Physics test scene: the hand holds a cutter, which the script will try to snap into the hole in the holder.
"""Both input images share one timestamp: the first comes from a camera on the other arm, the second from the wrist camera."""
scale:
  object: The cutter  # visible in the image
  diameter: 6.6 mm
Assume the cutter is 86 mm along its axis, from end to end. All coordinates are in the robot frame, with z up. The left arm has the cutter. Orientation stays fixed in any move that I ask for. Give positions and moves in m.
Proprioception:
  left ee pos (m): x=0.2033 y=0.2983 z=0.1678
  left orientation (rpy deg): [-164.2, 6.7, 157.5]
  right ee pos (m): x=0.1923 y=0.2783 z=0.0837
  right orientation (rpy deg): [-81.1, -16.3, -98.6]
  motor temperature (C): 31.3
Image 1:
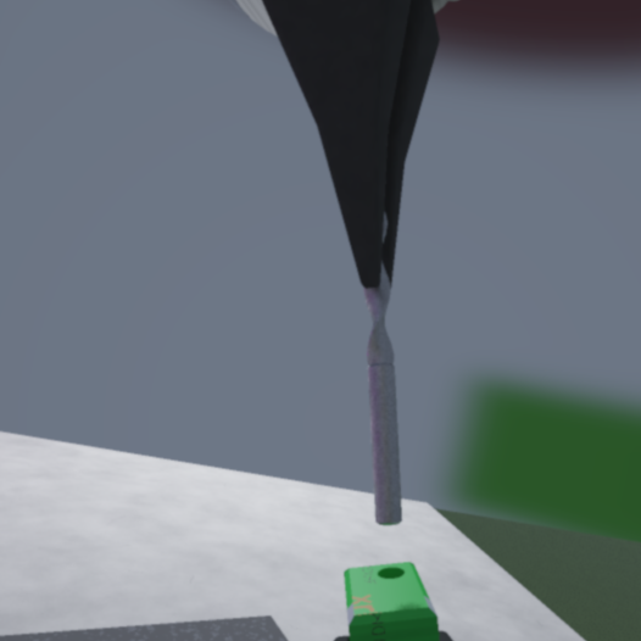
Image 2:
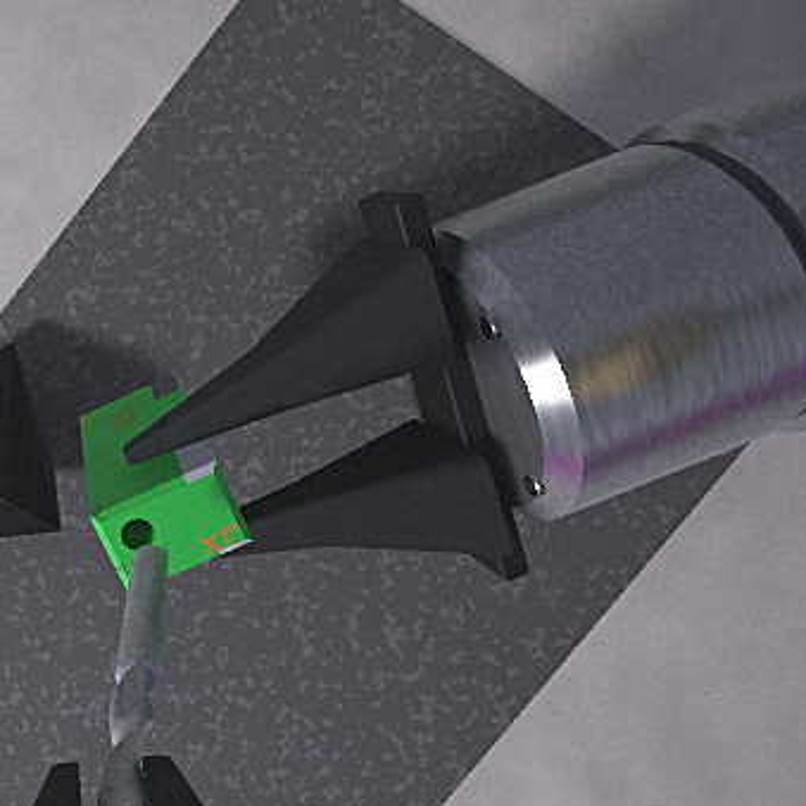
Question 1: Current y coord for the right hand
0.2783
